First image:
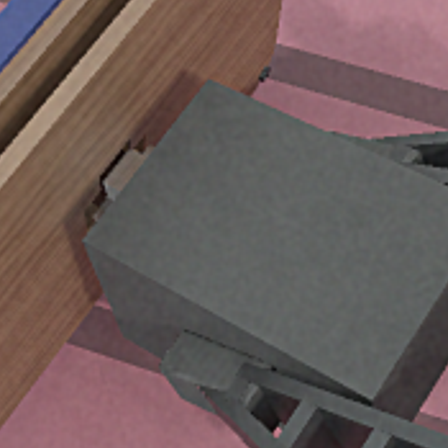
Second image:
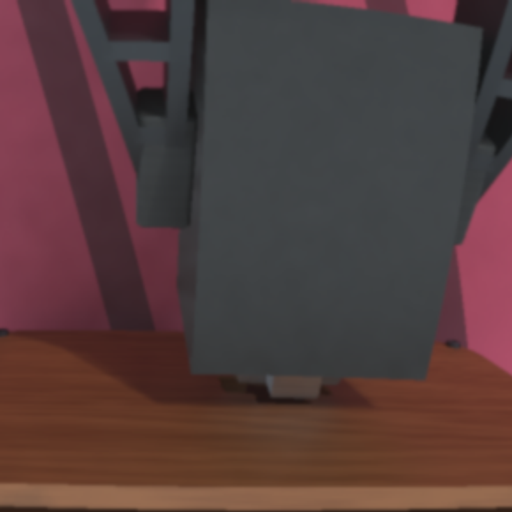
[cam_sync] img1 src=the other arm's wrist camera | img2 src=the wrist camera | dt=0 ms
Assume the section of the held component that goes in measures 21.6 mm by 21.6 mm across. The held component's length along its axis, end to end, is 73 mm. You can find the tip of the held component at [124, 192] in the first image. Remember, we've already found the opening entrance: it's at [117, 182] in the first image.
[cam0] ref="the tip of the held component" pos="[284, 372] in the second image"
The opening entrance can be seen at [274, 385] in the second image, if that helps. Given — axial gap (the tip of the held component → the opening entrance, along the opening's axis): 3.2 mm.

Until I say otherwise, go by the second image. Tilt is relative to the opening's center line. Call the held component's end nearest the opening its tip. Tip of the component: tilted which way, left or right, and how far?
2° to the left
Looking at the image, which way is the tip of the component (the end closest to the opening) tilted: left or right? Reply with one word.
left
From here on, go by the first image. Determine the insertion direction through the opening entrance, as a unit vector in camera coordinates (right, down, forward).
[-0.82, -0.51, 0.27]
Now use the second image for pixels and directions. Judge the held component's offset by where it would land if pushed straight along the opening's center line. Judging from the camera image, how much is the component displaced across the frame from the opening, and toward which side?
1.9 mm toward the right
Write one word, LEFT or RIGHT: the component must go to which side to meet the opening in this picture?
LEFT
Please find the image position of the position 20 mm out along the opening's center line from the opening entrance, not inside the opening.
[281, 292]
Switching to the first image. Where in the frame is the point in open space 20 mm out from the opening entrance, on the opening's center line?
[193, 229]
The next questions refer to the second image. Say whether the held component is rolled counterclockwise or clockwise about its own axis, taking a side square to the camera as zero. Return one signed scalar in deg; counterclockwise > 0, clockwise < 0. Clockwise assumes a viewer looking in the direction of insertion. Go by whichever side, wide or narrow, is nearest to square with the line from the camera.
14
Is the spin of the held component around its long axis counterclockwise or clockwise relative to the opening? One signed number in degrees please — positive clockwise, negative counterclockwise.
0
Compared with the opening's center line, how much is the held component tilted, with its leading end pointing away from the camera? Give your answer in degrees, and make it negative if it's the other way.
10
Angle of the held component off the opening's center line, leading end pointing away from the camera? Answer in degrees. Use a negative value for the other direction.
10
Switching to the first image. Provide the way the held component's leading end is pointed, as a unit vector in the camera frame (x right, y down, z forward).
[-0.79, -0.43, 0.43]
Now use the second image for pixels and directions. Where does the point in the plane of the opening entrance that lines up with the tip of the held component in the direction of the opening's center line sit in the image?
[283, 387]
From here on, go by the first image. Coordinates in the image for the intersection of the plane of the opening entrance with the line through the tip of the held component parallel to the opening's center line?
[112, 185]
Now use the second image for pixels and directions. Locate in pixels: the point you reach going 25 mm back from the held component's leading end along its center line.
[298, 259]
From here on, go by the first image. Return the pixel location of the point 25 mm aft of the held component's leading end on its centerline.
[220, 242]
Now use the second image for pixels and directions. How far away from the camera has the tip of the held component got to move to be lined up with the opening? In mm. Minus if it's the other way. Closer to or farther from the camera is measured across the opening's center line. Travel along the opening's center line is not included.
1.0
